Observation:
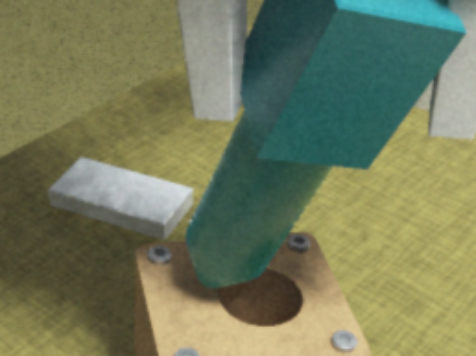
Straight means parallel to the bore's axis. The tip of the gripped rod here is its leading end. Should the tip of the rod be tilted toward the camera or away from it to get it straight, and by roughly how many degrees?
Toward the camera, 10°
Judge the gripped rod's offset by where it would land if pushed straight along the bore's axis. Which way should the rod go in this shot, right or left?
It should go right.
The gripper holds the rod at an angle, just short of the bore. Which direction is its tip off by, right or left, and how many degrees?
Left, 15 degrees
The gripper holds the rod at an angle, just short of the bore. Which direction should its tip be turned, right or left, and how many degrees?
Right, 15 degrees
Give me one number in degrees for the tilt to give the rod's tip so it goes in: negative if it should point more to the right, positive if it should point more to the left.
-15°
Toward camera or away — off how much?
3 mm away from the camera.
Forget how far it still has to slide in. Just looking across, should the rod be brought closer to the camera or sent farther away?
closer
